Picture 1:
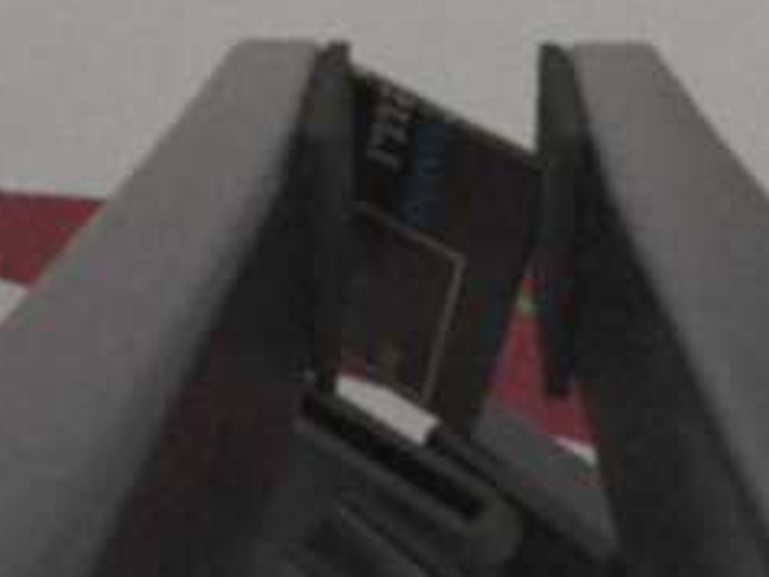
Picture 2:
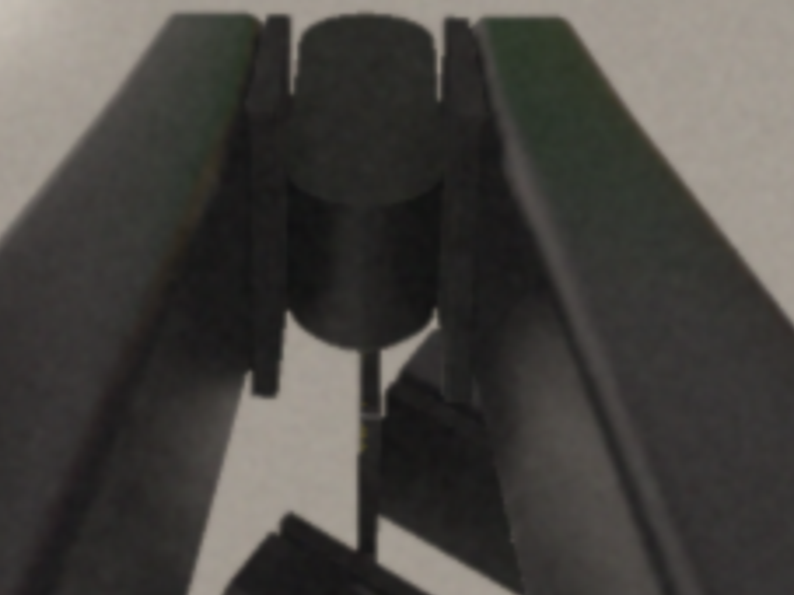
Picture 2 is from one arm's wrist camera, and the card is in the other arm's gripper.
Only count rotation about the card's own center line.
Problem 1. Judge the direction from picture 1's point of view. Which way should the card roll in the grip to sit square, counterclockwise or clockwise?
Counterclockwise
